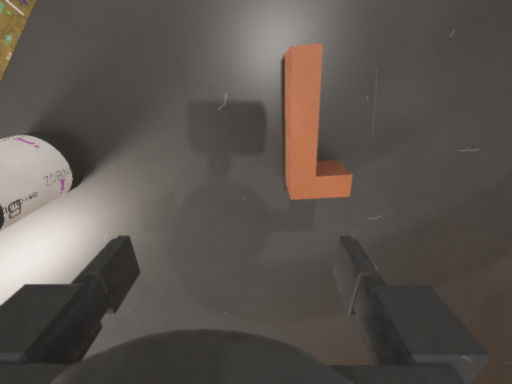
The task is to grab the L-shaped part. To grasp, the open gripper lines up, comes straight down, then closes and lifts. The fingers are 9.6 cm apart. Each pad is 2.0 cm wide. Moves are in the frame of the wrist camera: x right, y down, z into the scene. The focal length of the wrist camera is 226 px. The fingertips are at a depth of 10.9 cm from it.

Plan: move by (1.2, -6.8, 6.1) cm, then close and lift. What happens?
It's held firmly, and lifts cleanly.
